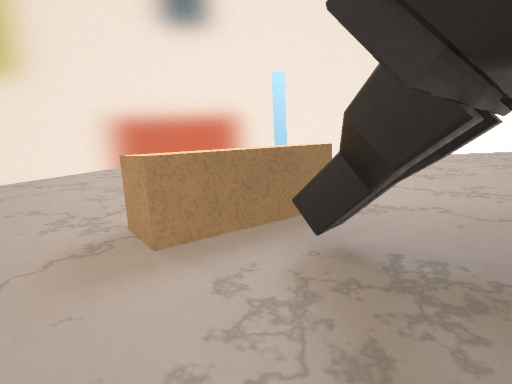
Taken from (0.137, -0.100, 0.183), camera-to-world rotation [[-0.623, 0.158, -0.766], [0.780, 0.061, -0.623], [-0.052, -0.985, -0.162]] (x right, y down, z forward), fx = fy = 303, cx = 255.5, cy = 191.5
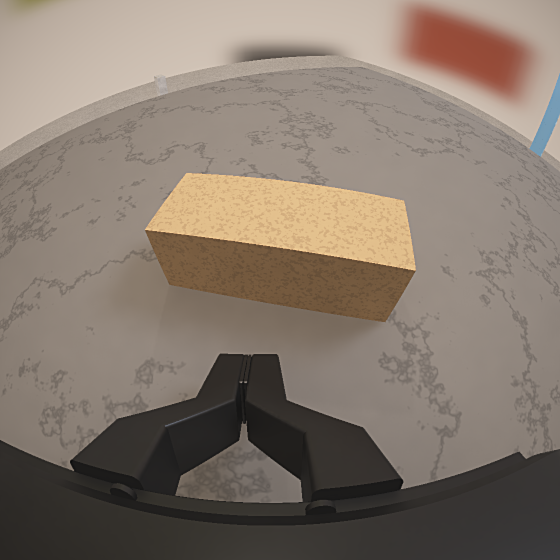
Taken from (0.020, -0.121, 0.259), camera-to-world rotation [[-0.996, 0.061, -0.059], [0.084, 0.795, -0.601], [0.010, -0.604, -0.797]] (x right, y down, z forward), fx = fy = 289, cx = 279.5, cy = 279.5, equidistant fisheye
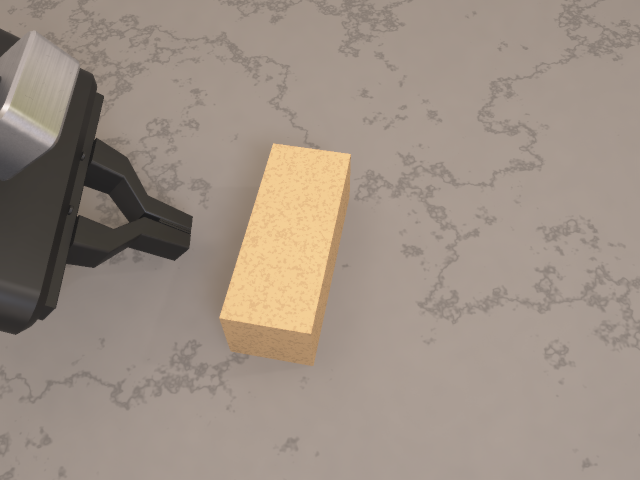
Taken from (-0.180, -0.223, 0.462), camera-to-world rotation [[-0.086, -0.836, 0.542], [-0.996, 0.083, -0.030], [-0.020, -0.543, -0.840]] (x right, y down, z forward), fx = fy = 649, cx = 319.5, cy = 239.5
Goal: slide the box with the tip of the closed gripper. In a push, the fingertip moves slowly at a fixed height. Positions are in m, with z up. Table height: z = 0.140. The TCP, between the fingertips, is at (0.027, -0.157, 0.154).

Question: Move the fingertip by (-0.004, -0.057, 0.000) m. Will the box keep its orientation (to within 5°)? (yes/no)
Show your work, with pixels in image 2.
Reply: The push goes from (249, 374) to (255, 258).
In image 2, it goes mostly up.
The center of mass is at (281, 242). Projected to the push's height, it's at (281, 250).
The push's line passes left of the center of mass.
Pushing up, left of the center of mass, turns it clockwise.
Answer: no

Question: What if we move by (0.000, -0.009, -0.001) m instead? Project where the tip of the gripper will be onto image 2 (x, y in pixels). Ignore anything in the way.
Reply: (248, 354)

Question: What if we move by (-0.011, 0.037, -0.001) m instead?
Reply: (288, 470)
